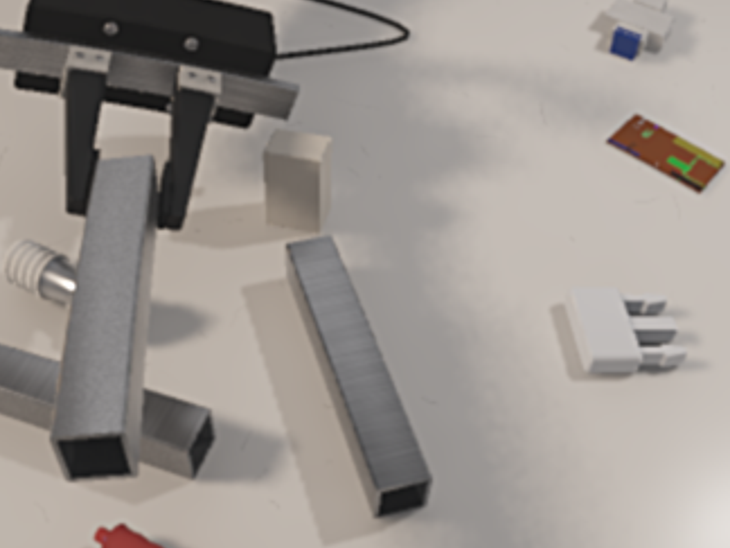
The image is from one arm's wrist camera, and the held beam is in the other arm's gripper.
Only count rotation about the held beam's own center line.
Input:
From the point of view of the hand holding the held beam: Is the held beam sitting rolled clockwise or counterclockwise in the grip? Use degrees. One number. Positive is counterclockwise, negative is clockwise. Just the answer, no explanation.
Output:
-19

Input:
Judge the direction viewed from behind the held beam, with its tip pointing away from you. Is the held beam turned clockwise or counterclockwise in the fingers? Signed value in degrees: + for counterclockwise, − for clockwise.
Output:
-19
